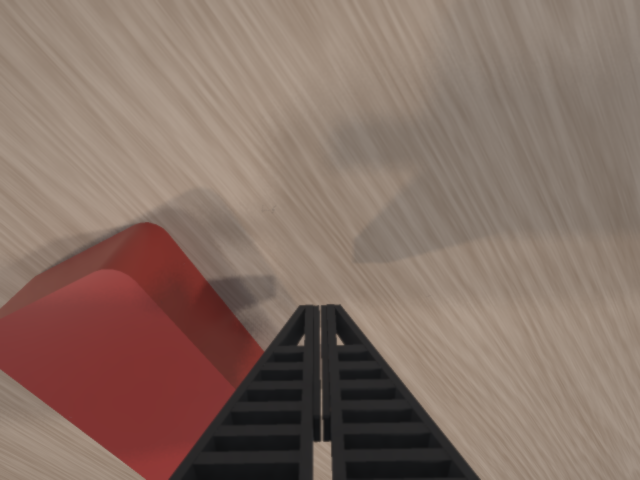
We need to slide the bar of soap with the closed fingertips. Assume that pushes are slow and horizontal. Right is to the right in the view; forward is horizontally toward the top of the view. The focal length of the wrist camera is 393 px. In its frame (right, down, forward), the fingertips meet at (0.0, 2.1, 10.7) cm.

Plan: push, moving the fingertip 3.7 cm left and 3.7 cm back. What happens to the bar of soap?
It slides, and turns clockwise by about 25° (seen from above).

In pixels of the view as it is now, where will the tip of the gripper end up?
(204, 407)

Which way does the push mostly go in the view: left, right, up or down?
left

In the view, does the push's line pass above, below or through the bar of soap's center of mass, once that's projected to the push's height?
Below it
